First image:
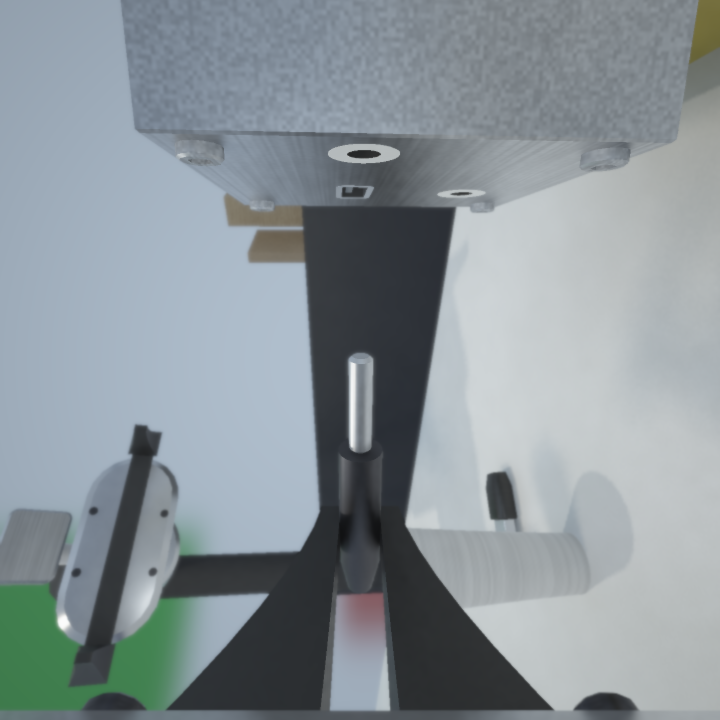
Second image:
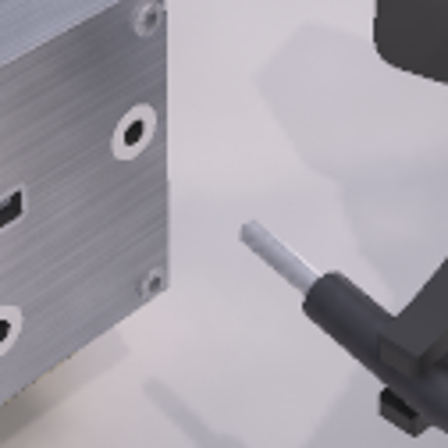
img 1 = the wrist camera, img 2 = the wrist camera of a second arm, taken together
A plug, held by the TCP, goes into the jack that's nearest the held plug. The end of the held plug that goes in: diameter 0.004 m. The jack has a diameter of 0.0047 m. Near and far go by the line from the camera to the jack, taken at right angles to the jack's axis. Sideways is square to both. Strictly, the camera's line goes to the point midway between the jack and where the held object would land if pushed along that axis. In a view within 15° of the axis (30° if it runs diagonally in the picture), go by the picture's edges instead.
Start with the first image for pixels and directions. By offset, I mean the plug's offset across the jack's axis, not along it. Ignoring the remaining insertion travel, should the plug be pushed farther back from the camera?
No.

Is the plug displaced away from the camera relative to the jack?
Yes

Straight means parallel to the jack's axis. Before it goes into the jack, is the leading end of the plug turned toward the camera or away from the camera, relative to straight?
toward

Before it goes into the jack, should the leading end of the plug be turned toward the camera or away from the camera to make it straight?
away
